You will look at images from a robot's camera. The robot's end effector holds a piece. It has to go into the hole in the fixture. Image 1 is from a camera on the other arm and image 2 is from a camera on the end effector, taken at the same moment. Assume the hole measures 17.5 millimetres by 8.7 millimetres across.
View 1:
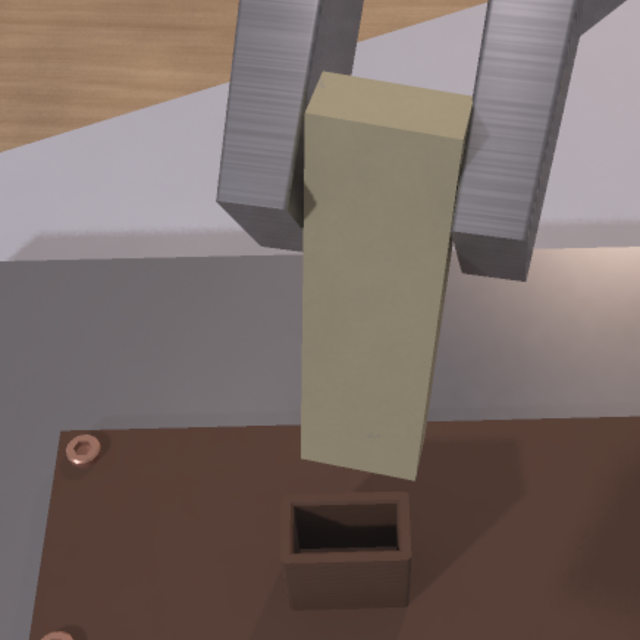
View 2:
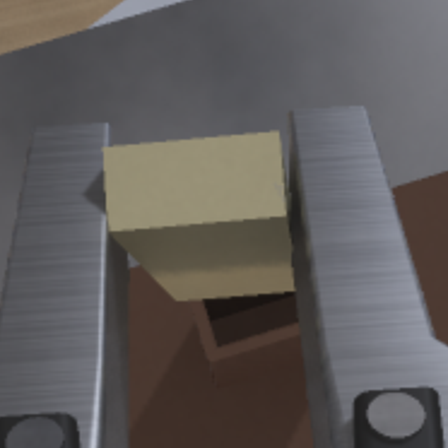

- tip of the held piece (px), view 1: [363, 448]
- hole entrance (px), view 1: [345, 526]
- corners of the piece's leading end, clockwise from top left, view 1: [313, 416], [424, 437], [415, 480], [300, 458]
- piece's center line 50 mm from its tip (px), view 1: [385, 174]
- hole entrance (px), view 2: [263, 303]
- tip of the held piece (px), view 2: [236, 266]
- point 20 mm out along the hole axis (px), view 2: [259, 265]
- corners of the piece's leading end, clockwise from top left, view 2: [172, 241], [295, 230], [301, 290], [176, 301]
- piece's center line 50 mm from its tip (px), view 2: [202, 199]
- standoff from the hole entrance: 24.7 mm
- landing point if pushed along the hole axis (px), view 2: [243, 312]
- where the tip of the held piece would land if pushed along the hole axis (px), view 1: [365, 523]
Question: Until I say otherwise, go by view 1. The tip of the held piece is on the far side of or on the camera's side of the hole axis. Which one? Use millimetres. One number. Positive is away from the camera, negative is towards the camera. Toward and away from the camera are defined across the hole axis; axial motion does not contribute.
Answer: 0.4
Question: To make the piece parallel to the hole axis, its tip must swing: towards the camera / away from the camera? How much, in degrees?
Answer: away, 8.0°
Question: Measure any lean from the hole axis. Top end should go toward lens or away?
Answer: toward
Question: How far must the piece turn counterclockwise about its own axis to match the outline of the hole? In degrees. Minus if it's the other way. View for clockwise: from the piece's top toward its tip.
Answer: 13.1
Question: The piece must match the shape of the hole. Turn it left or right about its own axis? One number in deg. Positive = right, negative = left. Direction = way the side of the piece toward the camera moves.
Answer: 13.1
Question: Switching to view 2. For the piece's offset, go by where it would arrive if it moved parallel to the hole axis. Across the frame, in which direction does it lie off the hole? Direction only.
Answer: left
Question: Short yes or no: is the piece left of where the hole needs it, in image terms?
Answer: Yes
